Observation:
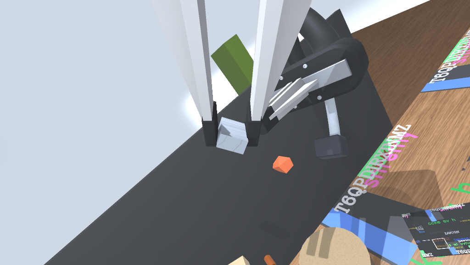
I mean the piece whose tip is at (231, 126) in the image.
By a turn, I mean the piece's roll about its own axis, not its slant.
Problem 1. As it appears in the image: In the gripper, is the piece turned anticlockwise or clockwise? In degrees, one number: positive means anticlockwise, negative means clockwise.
-18
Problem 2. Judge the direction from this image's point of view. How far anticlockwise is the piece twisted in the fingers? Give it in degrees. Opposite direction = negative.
-18
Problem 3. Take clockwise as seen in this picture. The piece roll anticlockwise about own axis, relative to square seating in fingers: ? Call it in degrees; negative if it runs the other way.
-18
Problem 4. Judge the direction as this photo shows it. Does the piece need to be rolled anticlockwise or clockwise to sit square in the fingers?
anticlockwise
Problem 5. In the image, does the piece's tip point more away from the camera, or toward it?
away
